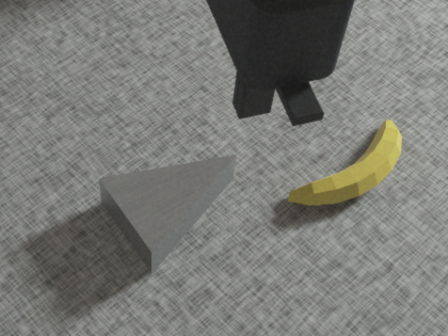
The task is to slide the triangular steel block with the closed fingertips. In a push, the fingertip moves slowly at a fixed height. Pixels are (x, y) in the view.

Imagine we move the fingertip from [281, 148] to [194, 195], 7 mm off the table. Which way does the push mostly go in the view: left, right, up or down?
left

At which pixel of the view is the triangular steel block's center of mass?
[162, 205]

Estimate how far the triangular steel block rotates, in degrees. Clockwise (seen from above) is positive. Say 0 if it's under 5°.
0
